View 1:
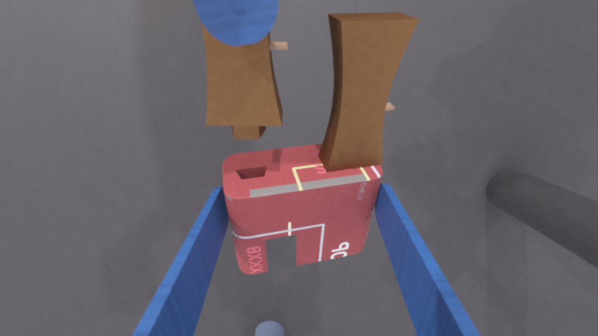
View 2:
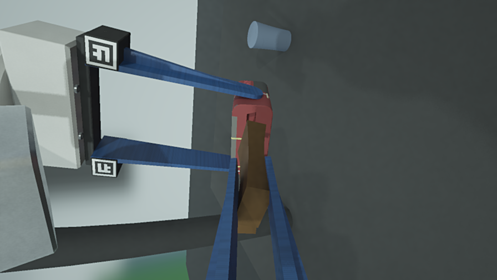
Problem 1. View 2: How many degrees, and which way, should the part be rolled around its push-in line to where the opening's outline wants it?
11° counterclockwise.
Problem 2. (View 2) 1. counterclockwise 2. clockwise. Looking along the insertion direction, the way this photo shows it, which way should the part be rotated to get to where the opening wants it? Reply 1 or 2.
1
